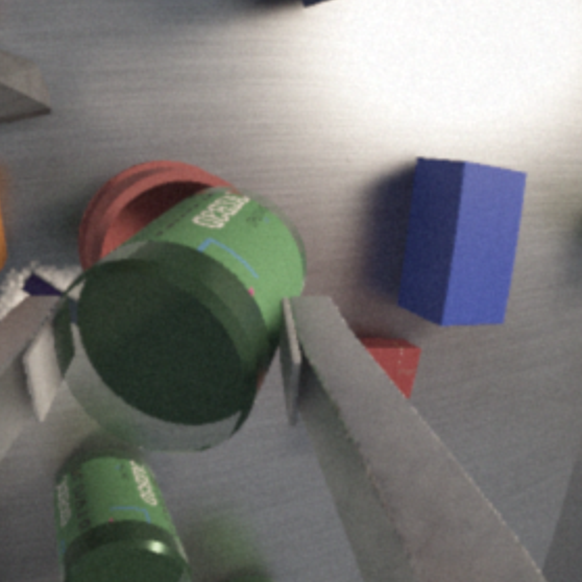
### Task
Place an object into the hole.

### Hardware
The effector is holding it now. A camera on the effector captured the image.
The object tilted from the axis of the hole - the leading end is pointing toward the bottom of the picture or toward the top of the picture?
up

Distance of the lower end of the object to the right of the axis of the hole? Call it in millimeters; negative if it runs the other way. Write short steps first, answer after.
Leading end at (232, 259), hole at (182, 261)
Gap along the axis ≈ 15.8 mm
Pushed straight in, it lands at (216, 249)
Its miss has a component of 34.6 px to the right
Scale that way ≈ 3.13 px/mm
Offset = 34.6 / 3.13 = 11.1 mm
Answer: 11.1

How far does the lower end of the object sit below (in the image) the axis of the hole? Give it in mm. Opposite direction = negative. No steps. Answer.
-3.1

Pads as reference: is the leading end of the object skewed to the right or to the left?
right

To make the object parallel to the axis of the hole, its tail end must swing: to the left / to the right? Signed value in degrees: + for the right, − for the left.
34
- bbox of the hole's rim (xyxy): [101, 180, 258, 338]
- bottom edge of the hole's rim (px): (184, 338)
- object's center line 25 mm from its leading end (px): (205, 293)
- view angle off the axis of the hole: 18 deg
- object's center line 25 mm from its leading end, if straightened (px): (264, 278)
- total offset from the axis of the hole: 11.5 mm
